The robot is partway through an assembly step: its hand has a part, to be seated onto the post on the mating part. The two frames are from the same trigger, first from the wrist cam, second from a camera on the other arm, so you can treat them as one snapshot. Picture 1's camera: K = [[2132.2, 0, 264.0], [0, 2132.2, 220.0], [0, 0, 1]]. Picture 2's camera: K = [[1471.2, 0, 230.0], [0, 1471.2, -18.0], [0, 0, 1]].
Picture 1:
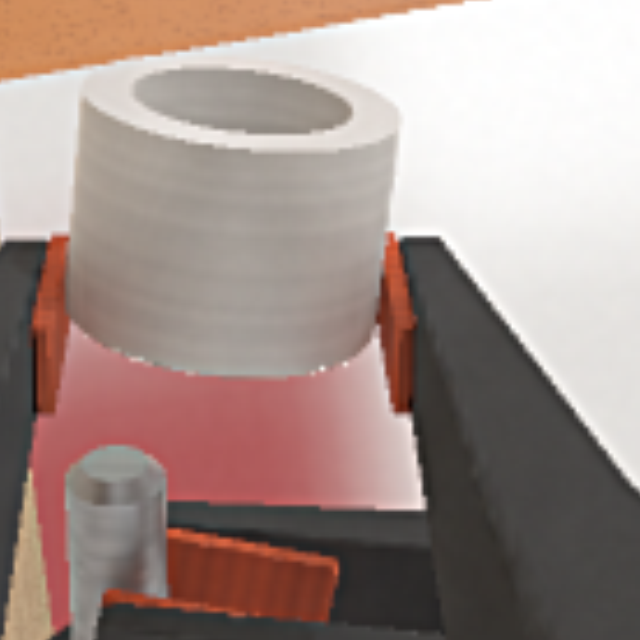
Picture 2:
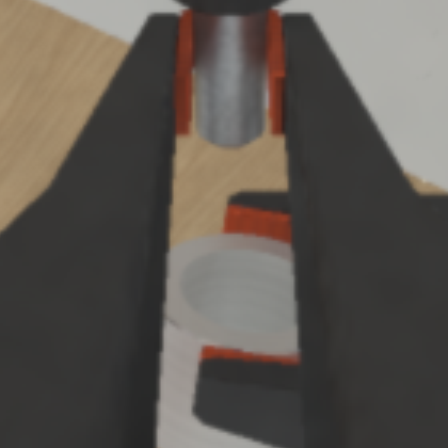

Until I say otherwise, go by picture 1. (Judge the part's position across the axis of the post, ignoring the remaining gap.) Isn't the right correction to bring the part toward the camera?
No

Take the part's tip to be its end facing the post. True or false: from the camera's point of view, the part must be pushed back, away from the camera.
True

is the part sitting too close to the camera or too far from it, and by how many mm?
too close to the camera, 3.9 mm

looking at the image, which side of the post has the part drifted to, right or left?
right

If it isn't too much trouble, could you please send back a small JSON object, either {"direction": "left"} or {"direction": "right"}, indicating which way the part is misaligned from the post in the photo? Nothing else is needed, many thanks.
{"direction": "right"}

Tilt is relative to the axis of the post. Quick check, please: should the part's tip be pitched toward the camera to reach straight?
No

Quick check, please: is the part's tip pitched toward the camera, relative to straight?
Yes

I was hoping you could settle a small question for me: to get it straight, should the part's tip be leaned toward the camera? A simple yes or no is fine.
No

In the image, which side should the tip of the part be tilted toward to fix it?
Right

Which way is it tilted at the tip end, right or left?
left
